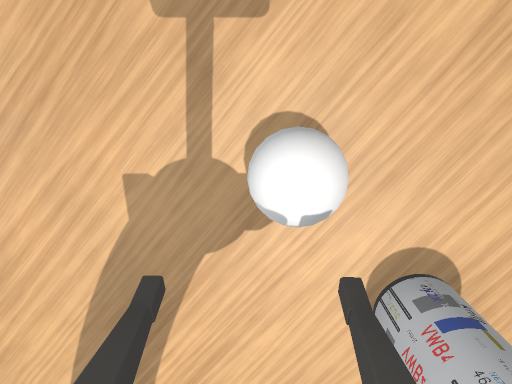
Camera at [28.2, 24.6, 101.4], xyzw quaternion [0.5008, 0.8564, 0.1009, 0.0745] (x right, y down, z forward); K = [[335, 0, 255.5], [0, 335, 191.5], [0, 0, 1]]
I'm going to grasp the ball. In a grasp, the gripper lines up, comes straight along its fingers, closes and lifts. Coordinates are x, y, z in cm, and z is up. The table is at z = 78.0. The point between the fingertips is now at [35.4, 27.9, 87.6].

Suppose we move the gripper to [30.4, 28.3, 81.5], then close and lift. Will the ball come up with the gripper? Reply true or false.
true

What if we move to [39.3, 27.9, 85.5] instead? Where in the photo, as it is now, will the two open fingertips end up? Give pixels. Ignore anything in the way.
[145, 319] and [291, 321]

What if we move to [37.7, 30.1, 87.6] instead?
[185, 340] and [351, 342]
